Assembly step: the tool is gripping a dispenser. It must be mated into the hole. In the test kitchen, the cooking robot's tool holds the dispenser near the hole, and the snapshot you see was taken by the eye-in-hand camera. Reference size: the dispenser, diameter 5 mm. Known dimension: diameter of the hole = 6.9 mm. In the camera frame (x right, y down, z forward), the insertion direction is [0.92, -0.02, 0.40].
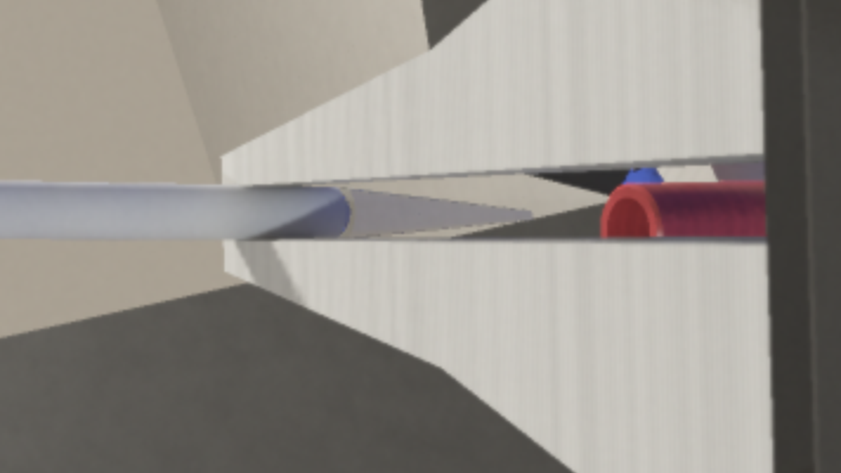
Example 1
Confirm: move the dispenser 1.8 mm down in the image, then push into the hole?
Yes. It's already straight, so go ahead.
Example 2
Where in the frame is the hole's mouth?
(627, 230)
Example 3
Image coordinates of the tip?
(529, 215)
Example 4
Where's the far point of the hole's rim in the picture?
(606, 230)
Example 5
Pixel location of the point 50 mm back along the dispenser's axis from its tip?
(61, 210)
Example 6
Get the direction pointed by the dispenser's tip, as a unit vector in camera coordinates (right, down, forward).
[0.92, 0.01, 0.40]
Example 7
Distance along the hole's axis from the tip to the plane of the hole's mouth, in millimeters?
12.3 mm
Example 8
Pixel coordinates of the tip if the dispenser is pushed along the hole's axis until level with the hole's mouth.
(628, 212)
